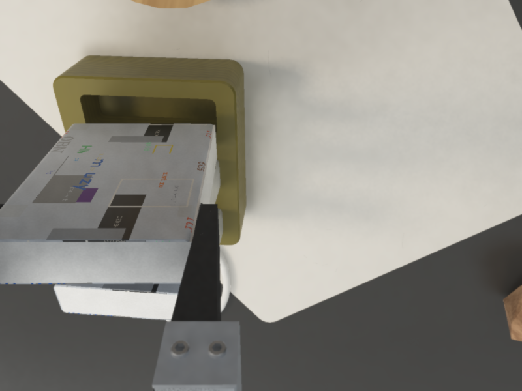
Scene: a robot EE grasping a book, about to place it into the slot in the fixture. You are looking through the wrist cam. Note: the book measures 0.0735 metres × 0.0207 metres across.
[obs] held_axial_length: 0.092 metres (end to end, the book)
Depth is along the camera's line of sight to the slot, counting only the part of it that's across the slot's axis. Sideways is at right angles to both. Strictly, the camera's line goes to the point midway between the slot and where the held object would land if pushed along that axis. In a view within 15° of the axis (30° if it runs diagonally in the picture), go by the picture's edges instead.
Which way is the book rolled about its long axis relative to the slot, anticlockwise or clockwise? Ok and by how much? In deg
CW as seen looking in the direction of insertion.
0 degrees

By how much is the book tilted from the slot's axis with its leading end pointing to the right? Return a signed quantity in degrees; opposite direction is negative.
-3

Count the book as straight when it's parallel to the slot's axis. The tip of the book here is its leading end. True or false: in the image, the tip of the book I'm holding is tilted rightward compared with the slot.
False

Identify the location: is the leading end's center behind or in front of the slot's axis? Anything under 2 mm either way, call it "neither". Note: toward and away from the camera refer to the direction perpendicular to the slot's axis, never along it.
Behind

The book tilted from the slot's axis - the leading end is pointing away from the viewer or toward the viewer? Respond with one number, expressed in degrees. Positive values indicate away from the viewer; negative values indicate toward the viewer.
4
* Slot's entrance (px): (149, 115)
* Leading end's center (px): (145, 141)
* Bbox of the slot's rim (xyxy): [78, 94, 217, 136]
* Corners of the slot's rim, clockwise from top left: (78, 94), (215, 99), (217, 136), (87, 130)
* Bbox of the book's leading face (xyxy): [69, 123, 216, 159]
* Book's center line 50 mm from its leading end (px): (119, 194)
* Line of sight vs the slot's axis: 31 degrees
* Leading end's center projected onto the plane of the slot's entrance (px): (155, 126)
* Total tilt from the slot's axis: 5 degrees
